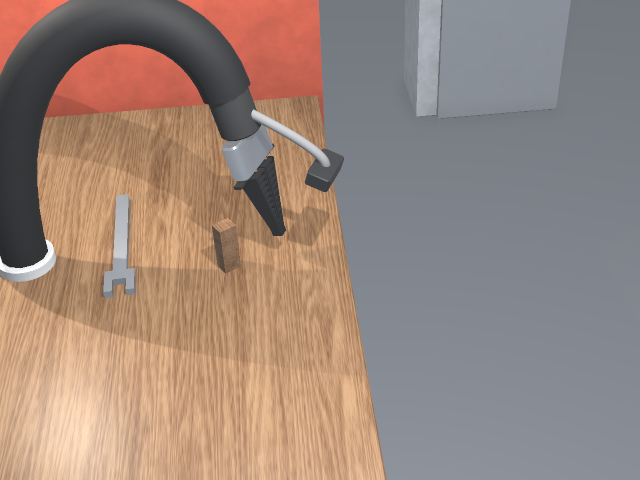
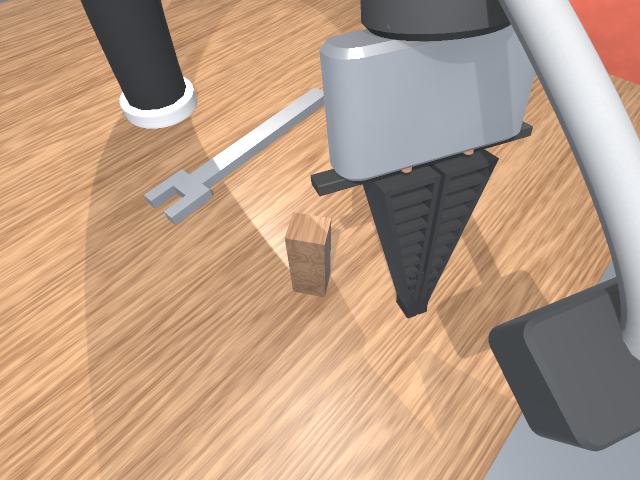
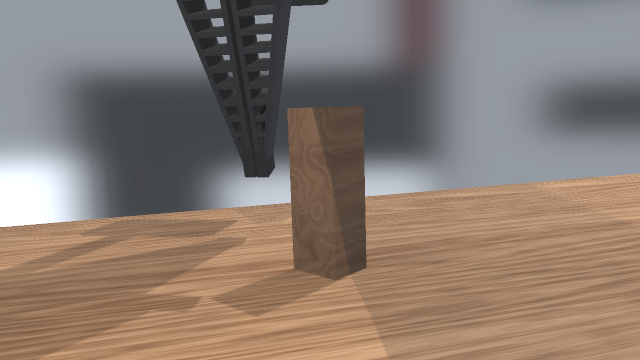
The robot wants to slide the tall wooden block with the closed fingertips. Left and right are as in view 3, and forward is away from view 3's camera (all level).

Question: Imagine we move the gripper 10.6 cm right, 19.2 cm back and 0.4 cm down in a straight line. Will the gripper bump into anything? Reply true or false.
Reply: true
